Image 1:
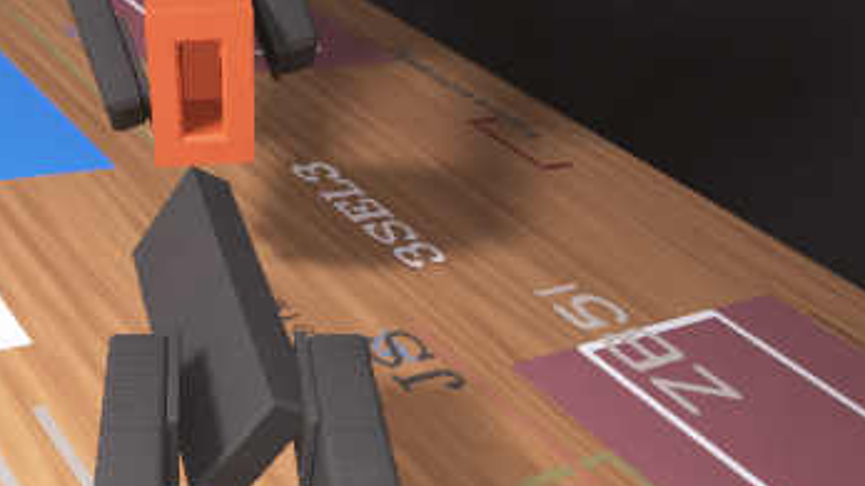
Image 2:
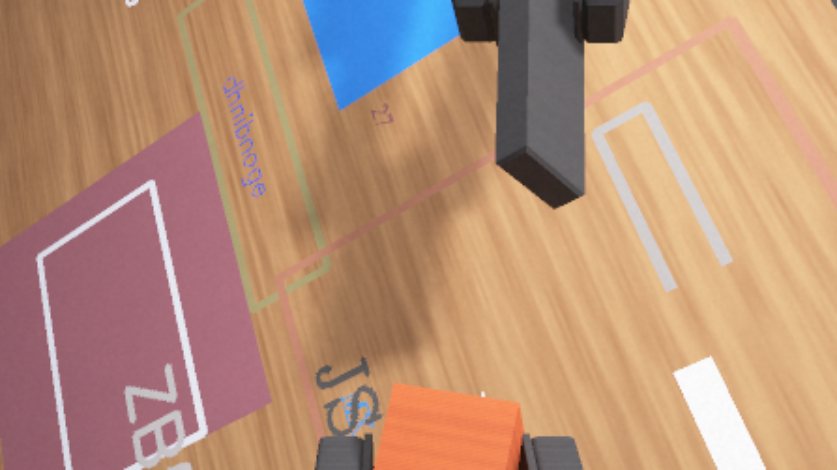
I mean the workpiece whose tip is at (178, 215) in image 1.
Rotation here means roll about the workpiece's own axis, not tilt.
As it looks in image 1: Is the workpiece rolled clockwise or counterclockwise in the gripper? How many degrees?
32.3° clockwise

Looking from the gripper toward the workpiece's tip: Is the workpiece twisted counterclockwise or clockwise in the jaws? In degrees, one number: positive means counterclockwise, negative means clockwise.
-32.3

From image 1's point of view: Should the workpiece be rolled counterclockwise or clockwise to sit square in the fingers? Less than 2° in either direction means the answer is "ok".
Counterclockwise

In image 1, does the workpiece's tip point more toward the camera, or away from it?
Away
